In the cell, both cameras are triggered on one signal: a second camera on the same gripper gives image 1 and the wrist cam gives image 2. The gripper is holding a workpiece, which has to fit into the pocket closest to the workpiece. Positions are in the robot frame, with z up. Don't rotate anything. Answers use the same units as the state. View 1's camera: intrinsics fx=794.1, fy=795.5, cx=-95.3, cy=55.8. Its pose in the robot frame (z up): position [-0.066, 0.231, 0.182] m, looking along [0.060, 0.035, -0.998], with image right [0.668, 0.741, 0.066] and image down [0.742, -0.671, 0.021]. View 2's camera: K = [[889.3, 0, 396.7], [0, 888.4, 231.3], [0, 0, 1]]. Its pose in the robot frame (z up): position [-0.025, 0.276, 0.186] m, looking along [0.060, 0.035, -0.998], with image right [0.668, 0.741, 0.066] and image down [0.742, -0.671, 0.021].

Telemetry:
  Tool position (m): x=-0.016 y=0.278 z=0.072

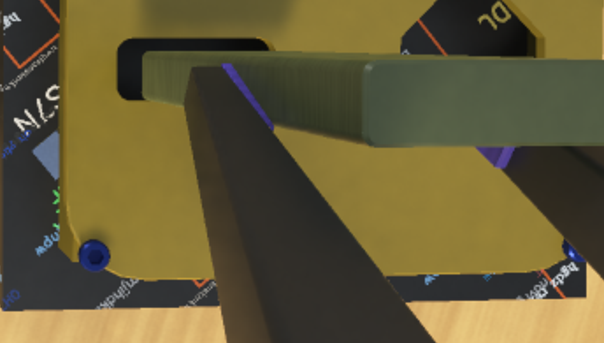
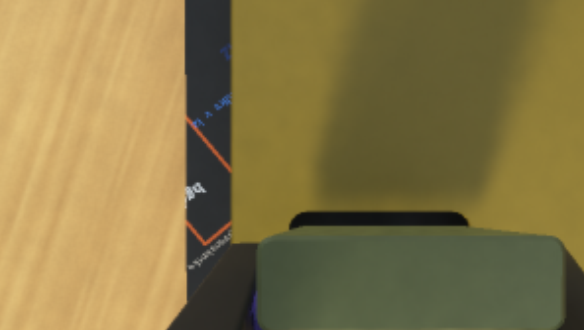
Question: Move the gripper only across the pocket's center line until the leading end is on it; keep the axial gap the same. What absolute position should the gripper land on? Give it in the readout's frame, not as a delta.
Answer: x=-0.017 y=0.279 z=0.072
